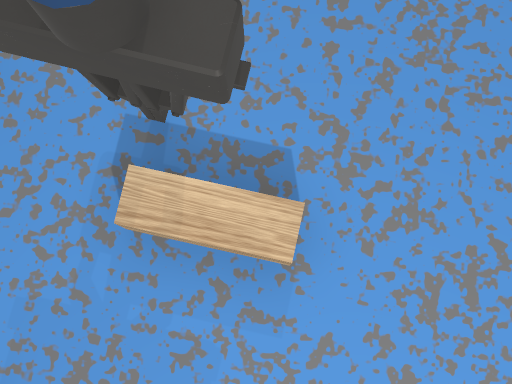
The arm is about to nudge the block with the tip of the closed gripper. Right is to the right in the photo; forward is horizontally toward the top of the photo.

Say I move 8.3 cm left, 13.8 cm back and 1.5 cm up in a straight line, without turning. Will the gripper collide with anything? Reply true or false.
true
